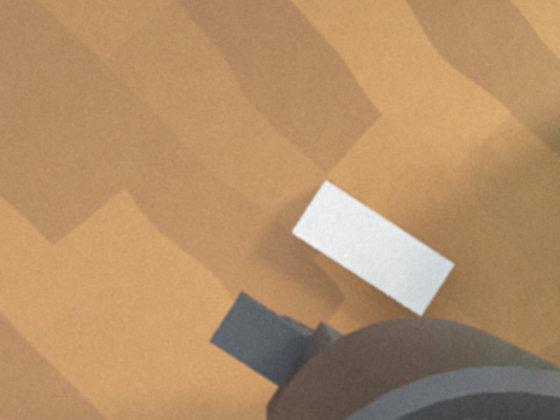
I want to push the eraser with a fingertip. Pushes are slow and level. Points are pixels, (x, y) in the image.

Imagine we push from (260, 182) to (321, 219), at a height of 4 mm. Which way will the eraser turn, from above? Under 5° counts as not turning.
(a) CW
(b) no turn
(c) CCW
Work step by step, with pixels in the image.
In the image, it goes mostly right.
The center of mass is at (371, 248).
The push's line passes through the center of mass.
Pushing right, through the center of mass, slides it with almost no turn.
Answer: b
